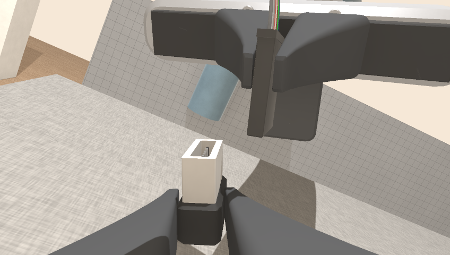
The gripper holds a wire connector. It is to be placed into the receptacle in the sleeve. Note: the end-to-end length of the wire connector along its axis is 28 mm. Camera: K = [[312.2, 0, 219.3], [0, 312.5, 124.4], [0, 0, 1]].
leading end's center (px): [260, 131]
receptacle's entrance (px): [204, 147]
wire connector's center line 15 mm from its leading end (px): [266, 80]
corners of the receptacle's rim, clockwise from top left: [200, 140], [216, 140], [209, 156], [189, 156]
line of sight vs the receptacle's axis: 76 degrees
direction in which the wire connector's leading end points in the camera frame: [-0.10, 0.98, 0.18]
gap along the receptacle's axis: 4.7 mm
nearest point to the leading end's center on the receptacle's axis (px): [204, 132]
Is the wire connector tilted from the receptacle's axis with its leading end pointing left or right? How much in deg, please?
5 degrees left
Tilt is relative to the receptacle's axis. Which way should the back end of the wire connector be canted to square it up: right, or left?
It should be canted left.
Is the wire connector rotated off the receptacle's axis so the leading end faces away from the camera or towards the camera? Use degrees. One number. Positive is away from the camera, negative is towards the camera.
+1
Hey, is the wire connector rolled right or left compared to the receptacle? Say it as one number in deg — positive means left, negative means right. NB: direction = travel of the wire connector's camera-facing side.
+12
